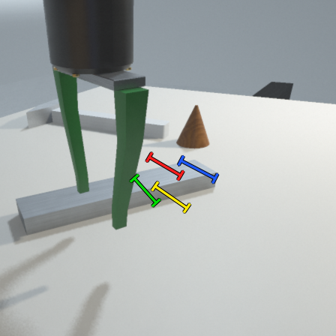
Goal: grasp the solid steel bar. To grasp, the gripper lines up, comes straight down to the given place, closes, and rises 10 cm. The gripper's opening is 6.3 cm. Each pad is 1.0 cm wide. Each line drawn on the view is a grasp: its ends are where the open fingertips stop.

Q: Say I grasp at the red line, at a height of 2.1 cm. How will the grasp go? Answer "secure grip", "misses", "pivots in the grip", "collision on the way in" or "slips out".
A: misses
